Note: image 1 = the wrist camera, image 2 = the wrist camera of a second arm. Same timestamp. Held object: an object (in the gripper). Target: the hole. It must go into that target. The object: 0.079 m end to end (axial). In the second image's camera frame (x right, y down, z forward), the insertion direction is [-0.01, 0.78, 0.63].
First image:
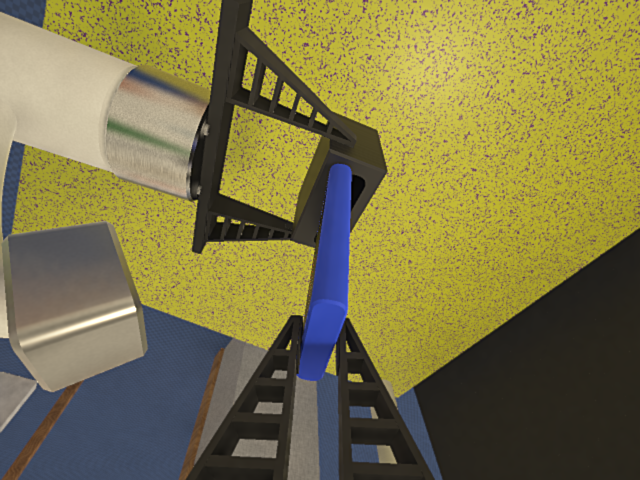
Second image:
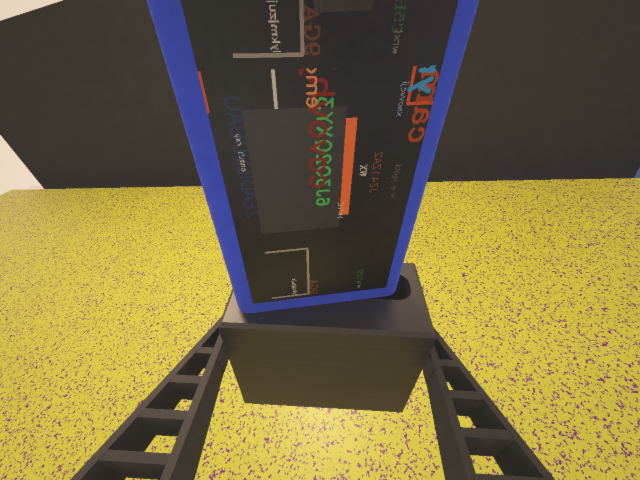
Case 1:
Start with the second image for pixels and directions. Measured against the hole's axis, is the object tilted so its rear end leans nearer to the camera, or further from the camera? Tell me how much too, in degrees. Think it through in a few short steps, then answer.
If it were straight, the object would be seen about 41° from end-on
It's seen about 38° from end-on
Its rear end leans 41 - 38 = 3° nearer to the camera, so its tip points further from the camera
Answer: Nearer, 3°
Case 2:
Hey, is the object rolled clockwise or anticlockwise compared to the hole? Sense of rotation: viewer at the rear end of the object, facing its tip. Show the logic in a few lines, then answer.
Across its tip, its midline runs from (240, 301) to (391, 283)
Matched to the hole, that would run from (242, 288) to (395, 295)
So it's rolled about 12° anticlockwise
Answer: Anticlockwise
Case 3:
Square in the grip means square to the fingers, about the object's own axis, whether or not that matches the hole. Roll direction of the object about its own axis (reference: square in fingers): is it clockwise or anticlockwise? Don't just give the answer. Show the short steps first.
Across its tip, its midline runs from (240, 301) to (391, 283)
Square in the fingers, that would run from (240, 310) to (387, 275)
So it's rolled about 8° clockwise
Answer: Clockwise
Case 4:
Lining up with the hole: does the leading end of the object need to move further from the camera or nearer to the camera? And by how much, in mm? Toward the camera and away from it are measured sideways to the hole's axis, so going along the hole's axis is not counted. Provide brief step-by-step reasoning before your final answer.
The second image: tip at (318, 292), hole at (332, 283)
The first image: tip at (332, 206), hole at (337, 214)
Let g be the gap along the axis, d the offset away from the second image's camera, and s the offset to the right in the second image
s ≈ -4.3 mm
In the second image it looks -3.1 mm out along the axis: 0.68 g + 0.73 d + 0.02 s = -3.1
In the first image it looks -2.5 mm across the axis (right is positive): 0.92 d - 0.38 s = -2.5
Solving: g = 0.4 mm, d = -4.5 mm
Answer: Further, 4.5 mm
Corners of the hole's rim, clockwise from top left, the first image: (347, 171), (369, 179), (329, 249), (311, 243)
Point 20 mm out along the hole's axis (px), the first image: (337, 239)
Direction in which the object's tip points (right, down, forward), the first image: [0.09, -0.65, 0.75]
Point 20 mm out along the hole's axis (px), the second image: (335, 234)
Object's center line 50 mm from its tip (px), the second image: (320, 133)
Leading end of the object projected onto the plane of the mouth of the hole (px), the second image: (318, 293)
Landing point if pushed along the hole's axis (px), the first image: (332, 205)
